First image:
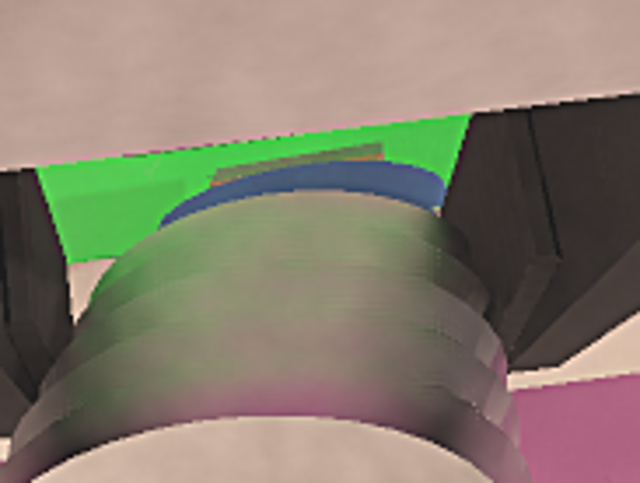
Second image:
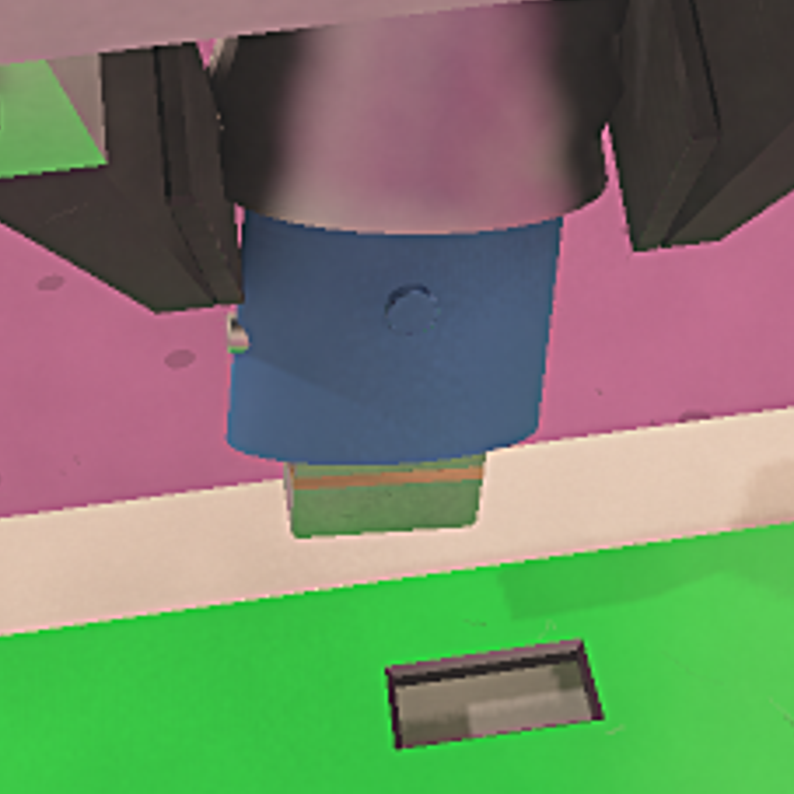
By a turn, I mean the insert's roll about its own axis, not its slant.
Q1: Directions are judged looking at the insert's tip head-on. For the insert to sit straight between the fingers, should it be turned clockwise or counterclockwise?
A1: counterclockwise
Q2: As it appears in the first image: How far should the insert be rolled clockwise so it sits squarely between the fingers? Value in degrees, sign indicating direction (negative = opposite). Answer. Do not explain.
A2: 5
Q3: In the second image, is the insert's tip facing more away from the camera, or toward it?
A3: away
